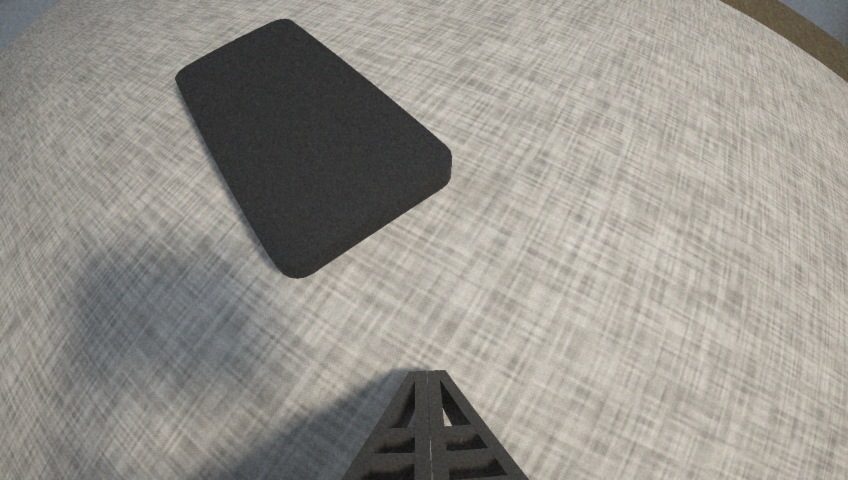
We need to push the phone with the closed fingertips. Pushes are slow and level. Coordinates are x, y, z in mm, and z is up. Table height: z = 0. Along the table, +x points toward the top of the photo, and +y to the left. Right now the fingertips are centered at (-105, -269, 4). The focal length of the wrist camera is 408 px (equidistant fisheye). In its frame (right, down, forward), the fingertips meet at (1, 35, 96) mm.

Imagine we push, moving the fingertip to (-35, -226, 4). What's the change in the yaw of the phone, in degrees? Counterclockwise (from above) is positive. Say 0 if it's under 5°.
0

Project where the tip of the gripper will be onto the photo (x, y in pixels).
(299, 164)

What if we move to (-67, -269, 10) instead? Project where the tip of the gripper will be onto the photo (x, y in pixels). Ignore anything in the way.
(426, 235)
